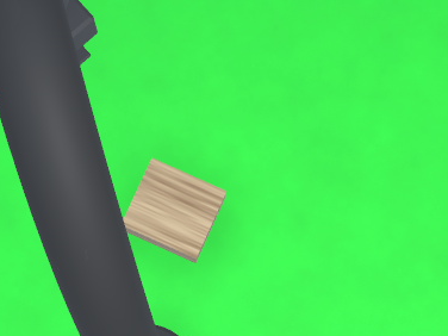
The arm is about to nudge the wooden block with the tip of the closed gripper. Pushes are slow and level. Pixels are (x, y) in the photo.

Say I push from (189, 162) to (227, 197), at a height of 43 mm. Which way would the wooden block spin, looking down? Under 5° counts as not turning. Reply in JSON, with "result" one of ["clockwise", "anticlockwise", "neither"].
{"result": "clockwise"}
